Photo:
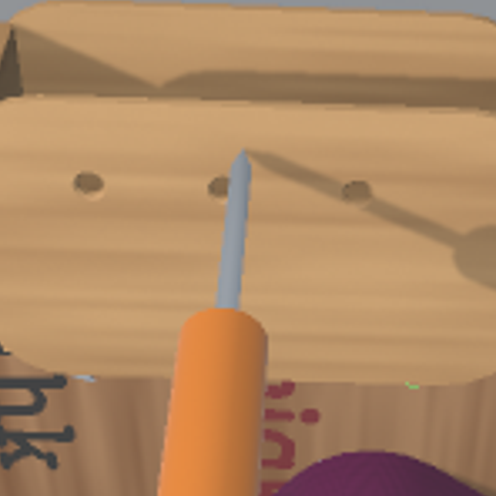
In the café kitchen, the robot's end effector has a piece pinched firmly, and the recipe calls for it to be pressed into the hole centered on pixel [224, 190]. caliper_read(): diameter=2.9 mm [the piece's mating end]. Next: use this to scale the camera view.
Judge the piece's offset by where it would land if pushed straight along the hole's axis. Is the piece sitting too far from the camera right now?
No

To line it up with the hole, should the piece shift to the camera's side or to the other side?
the other side

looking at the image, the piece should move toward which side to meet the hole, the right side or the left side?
the left side
